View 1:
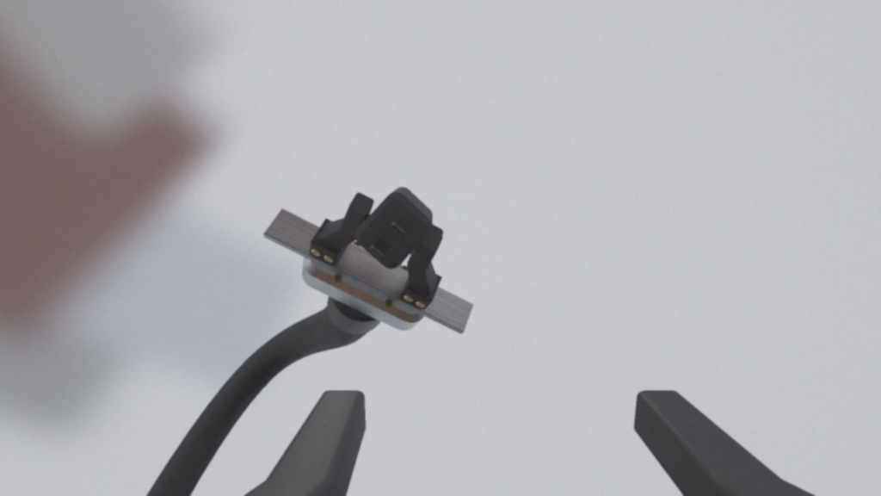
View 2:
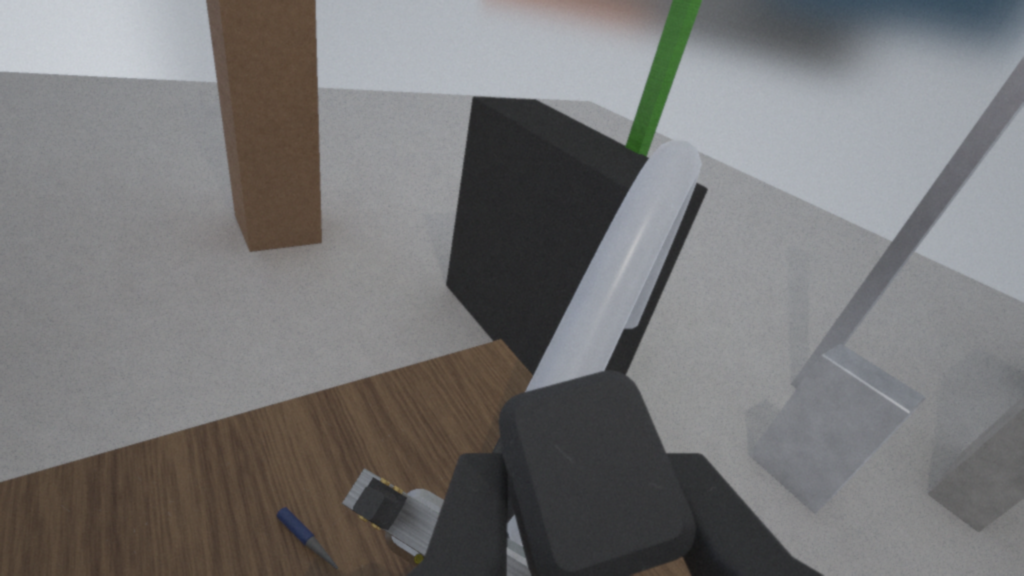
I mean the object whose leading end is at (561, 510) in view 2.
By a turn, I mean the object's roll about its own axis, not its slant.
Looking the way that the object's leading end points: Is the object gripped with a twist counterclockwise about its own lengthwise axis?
yes
